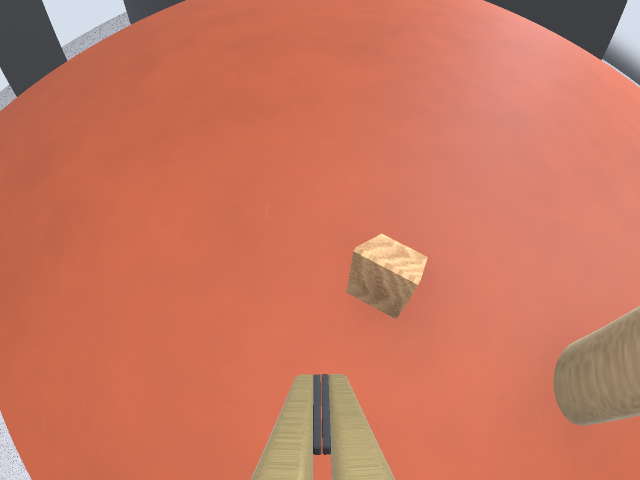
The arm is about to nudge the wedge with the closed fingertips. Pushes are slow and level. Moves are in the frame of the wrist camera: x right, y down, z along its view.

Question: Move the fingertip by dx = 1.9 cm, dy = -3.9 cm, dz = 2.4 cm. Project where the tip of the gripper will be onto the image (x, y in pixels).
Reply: [370, 251]

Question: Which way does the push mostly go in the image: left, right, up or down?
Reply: up

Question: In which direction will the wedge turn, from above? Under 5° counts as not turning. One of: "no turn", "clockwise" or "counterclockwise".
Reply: clockwise

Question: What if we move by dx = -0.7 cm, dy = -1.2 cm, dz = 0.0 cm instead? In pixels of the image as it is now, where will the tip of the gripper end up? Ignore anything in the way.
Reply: [298, 341]

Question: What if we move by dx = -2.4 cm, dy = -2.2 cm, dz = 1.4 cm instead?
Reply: [252, 301]
